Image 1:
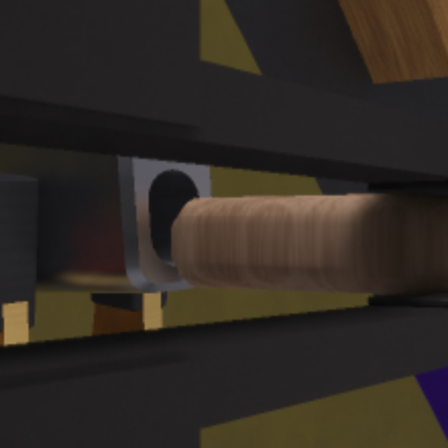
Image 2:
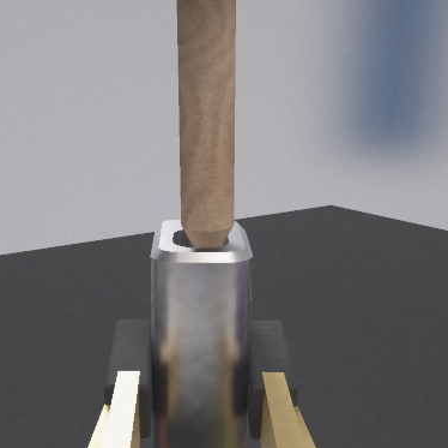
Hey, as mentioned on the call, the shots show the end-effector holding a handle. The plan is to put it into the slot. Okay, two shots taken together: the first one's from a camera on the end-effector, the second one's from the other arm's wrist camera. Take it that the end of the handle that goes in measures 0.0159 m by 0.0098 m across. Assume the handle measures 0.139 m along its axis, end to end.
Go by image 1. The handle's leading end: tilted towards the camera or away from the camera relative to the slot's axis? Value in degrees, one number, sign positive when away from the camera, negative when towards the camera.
1.2

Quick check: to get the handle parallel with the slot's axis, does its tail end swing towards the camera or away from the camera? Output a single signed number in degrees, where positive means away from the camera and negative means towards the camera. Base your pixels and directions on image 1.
1.2

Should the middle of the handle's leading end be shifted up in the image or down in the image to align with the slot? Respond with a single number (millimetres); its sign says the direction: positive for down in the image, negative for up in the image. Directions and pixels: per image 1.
-4.5

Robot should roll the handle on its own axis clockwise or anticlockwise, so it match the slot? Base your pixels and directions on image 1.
anticlockwise

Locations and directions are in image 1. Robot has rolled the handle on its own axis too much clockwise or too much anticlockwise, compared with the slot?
clockwise

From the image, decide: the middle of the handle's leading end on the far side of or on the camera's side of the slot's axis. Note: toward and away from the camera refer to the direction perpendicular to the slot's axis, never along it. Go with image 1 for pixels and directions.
far side

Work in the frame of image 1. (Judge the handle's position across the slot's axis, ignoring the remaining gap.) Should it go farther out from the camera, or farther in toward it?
Farther in toward the camera, 1.5 mm.

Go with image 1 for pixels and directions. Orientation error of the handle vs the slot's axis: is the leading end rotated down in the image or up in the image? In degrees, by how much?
1.2° up
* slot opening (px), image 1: (176, 217)
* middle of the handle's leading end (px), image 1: (185, 242)
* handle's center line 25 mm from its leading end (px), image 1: (295, 243)
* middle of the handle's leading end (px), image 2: (207, 241)
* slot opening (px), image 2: (200, 237)
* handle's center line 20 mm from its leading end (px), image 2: (207, 133)
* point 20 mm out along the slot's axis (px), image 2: (201, 132)
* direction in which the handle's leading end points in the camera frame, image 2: [0.03, 0.92, 0.40]
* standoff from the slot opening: 0.3 mm
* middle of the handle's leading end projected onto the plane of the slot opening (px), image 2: (207, 243)
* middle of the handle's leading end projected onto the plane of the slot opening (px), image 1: (183, 242)

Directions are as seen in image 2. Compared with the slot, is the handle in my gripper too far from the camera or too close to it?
It's too close to the camera.

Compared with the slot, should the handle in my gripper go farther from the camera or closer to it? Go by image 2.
It should go farther from the camera.
